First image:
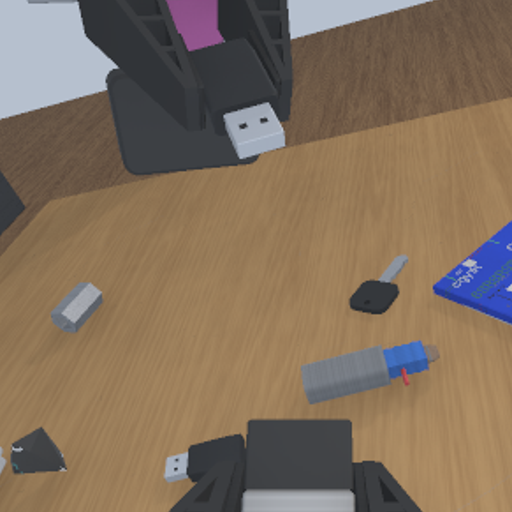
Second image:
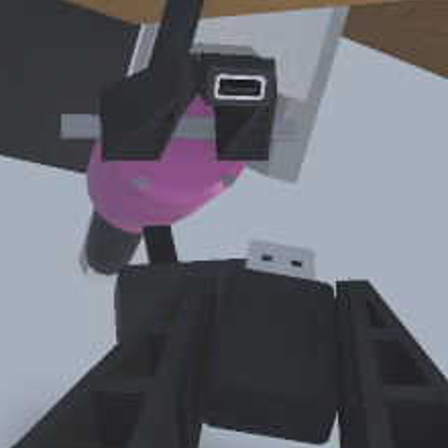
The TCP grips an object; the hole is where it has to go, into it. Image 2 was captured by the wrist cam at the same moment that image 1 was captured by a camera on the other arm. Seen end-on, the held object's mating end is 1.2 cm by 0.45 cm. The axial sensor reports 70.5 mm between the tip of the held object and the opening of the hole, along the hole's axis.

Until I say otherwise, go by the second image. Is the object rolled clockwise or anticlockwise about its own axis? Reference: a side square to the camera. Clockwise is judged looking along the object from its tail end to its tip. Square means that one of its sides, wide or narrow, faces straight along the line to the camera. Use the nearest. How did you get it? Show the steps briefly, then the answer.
Across its tip, its midline runs from [248, 248] to [312, 259]
Square to the camera, that would run from [248, 251] to [313, 256]
So it's rolled about 7° clockwise
Answer: Clockwise
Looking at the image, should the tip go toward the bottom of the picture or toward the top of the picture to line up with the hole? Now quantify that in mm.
Up, 6.6 mm
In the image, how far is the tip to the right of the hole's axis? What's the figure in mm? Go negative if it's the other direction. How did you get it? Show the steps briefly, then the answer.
Tip at [280, 254], hole at [240, 87]
Gap along the axis ≈ 70.5 mm
Pushed straight in, it lands at [201, 114]
Its miss has a component of 40.4 px to the left
Scale that way ≈ 3.52 px/mm
Offset = 40.4 / 3.52 = 11.5 mm
Answer: -11.5
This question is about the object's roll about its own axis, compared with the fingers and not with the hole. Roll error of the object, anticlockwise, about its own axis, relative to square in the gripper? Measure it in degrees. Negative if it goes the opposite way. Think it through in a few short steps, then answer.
Across its tip, its midline runs from [248, 248] to [312, 259]
Square in the fingers, that would run from [248, 253] to [313, 254]
So it's rolled about 11° clockwise
Answer: -11
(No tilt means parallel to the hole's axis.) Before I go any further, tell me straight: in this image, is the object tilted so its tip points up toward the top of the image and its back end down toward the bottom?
No
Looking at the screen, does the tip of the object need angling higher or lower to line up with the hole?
Higher
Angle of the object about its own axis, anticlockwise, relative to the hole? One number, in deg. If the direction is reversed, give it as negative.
-2
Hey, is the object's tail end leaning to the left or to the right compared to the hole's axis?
Left
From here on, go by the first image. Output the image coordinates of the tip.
[261, 145]
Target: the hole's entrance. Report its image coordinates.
[300, 430]
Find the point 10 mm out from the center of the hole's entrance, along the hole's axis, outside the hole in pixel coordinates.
[301, 384]
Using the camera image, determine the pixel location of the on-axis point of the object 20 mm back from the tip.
[238, 97]
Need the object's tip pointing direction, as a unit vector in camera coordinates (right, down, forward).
[0.35, 0.81, -0.46]
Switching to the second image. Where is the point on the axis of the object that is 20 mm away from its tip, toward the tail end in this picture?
[275, 323]
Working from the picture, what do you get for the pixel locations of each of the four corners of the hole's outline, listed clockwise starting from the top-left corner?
[219, 78], [262, 80], [260, 96], [217, 94]
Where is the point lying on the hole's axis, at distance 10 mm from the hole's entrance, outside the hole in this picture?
[249, 99]
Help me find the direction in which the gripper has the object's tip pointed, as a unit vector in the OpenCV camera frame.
[0.03, -0.40, 0.91]
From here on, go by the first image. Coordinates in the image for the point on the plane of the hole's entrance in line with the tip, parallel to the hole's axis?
[241, 412]
